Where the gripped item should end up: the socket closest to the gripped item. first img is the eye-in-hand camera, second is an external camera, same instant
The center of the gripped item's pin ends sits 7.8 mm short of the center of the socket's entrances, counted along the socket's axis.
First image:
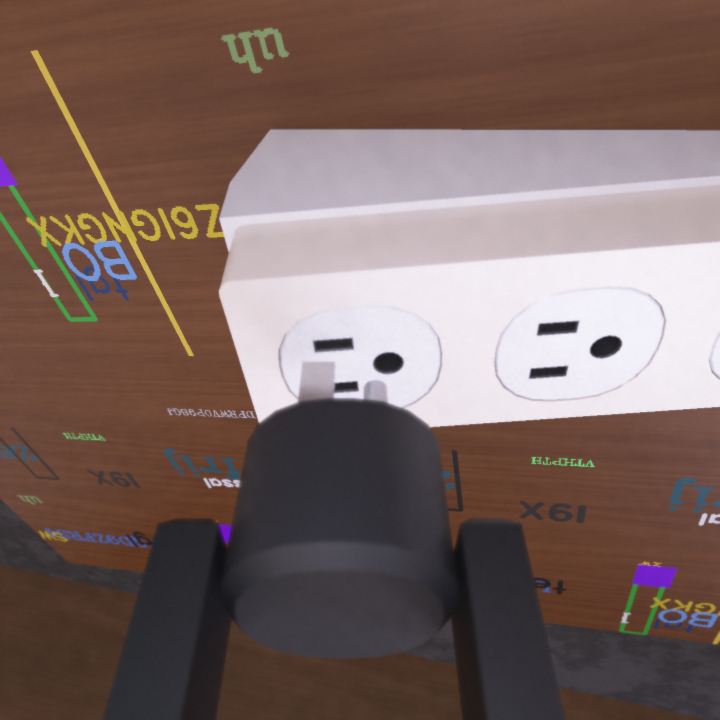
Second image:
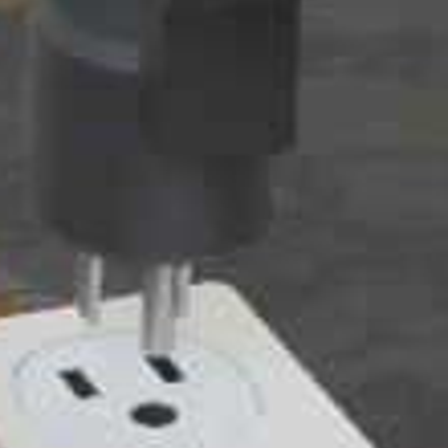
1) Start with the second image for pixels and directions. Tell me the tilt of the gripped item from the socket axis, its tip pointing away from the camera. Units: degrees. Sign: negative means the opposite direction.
-2
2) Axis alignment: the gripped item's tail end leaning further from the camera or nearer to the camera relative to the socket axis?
Further
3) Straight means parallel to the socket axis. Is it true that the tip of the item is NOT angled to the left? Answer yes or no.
no
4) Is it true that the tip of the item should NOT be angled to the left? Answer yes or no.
yes
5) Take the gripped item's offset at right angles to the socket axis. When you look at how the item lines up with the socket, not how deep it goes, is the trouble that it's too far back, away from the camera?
Yes
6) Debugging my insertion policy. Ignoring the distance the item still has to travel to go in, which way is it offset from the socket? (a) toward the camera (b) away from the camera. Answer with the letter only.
b
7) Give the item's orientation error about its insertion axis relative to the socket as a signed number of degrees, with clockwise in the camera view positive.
5°
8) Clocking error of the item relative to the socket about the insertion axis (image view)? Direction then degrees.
CW 5 deg
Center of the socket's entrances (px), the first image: (360, 365)
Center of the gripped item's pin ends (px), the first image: (346, 386)
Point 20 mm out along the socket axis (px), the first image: (363, 439)
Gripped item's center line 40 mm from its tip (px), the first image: (340, 574)
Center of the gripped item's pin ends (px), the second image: (142, 329)
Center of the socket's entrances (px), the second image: (137, 393)
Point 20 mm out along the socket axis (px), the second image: (139, 262)
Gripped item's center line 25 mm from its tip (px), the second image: (151, 158)
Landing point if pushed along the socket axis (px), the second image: (141, 380)
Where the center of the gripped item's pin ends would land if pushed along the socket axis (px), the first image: (345, 359)
